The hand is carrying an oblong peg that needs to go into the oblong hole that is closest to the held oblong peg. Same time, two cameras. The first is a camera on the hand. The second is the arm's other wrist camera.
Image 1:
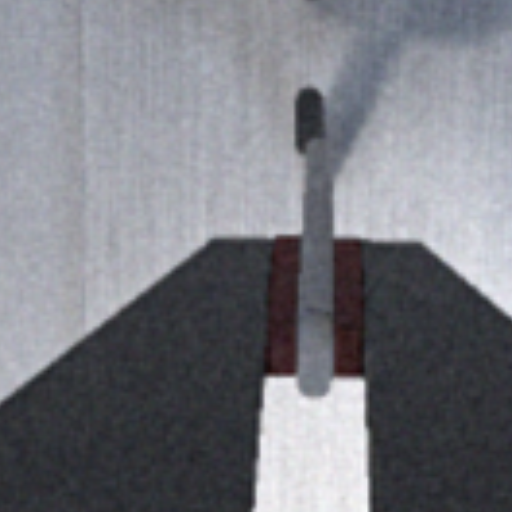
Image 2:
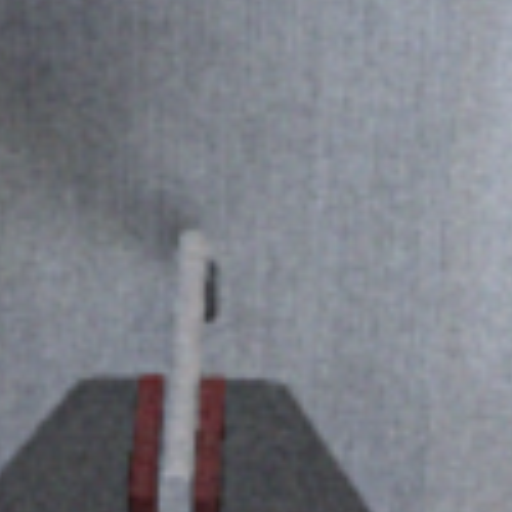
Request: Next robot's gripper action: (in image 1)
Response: Swing the oblong peg's tail end 10.7° left, pivoting on its tip. Move the oblong peg 1 mm left and 5 mm toward the top of the picture. Then guide it straight in.
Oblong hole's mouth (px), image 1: [309, 122]
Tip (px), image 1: [318, 172]
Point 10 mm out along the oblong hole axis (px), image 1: [289, 148]
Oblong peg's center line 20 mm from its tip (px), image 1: [317, 240]
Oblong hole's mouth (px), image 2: [203, 291]
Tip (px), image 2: [192, 264]
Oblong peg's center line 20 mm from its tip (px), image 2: [185, 363]
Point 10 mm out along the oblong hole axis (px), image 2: [219, 339]
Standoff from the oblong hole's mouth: 3 mm
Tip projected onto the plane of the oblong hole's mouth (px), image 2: [188, 252]
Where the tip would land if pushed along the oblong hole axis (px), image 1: [323, 164]
